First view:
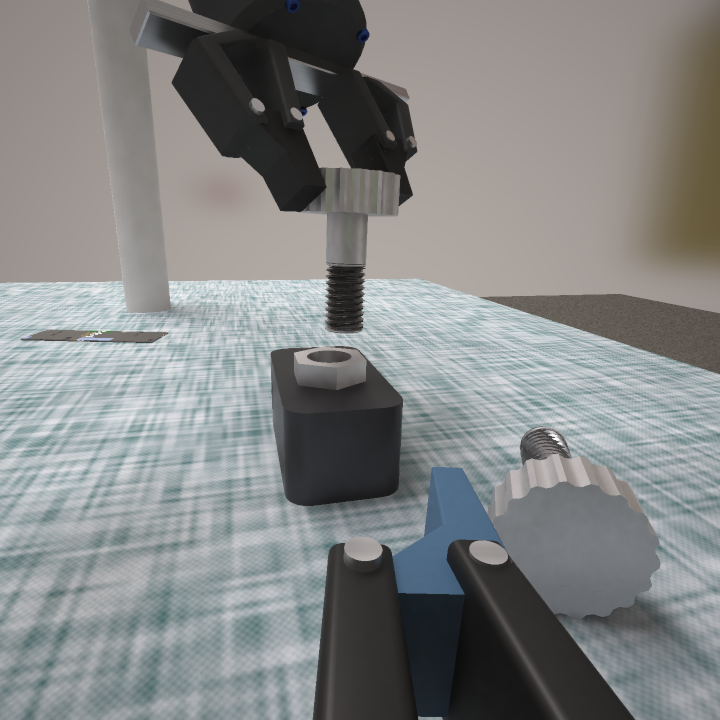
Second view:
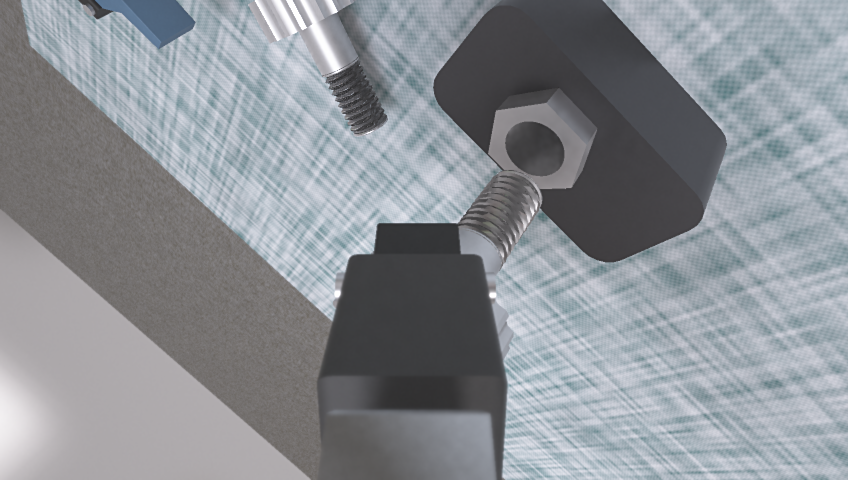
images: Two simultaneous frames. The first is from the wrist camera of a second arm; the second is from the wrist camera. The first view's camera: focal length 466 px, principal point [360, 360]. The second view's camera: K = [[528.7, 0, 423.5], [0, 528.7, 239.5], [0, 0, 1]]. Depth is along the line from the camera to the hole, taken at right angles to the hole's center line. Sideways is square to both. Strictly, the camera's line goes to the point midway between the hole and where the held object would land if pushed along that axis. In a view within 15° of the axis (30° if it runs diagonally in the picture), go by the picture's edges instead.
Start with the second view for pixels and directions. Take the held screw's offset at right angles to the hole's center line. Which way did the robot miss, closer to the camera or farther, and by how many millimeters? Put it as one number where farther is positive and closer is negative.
+7.8 mm
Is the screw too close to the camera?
No.
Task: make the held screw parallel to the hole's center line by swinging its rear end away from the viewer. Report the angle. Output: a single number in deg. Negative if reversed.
-1
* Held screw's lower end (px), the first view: [344, 329]
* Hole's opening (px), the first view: [329, 356]
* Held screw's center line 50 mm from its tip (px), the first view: [347, 198]
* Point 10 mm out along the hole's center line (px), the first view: [329, 331]
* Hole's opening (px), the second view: [534, 149]
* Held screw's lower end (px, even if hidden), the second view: [516, 191]
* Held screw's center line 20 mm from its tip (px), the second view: [484, 237]
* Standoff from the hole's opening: 9.5 mm
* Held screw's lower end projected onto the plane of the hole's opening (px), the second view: [530, 173]
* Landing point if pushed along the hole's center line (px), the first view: [343, 352]
